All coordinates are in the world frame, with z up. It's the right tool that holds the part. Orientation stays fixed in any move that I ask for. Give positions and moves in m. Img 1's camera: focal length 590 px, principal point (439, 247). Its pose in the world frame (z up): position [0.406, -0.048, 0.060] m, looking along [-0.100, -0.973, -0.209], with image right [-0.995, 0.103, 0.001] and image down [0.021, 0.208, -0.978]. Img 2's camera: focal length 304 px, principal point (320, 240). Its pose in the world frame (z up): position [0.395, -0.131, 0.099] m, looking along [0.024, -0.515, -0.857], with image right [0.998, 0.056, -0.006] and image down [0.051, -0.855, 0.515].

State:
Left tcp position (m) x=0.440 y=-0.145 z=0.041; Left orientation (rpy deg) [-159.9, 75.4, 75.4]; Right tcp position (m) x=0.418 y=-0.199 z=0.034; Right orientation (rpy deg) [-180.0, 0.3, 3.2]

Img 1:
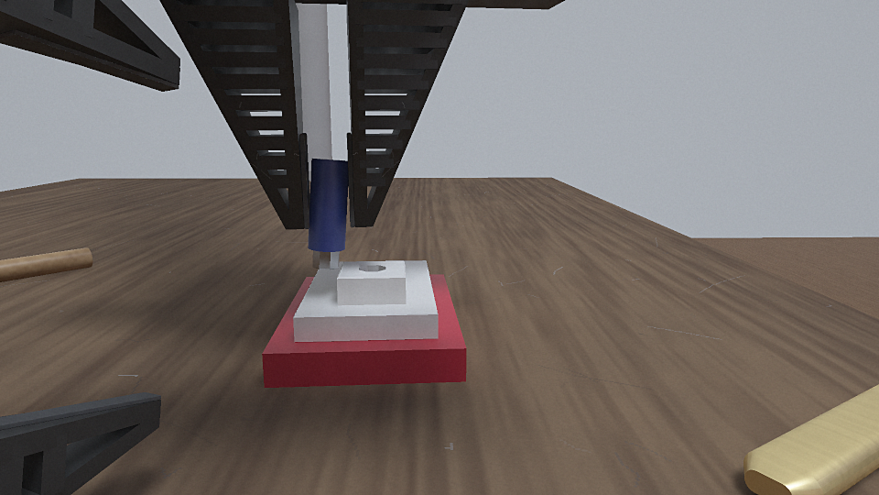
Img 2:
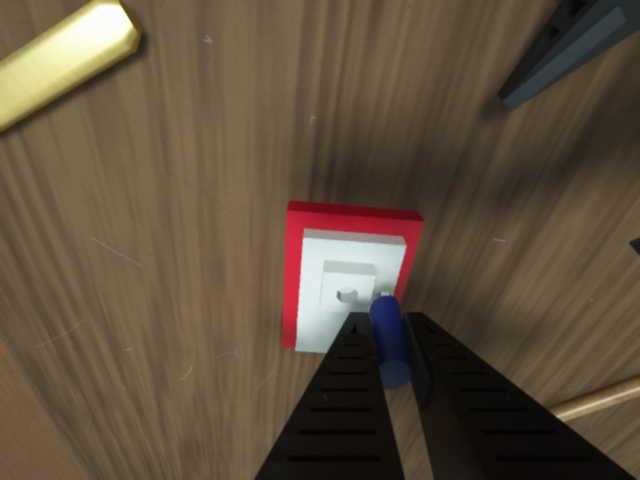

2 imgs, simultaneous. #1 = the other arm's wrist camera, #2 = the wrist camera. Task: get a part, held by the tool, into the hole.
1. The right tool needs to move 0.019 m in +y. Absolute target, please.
x=0.418 y=-0.180 z=0.034

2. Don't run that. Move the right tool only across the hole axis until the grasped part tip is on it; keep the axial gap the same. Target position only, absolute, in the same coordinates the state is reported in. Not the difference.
x=0.406 y=-0.199 z=0.034
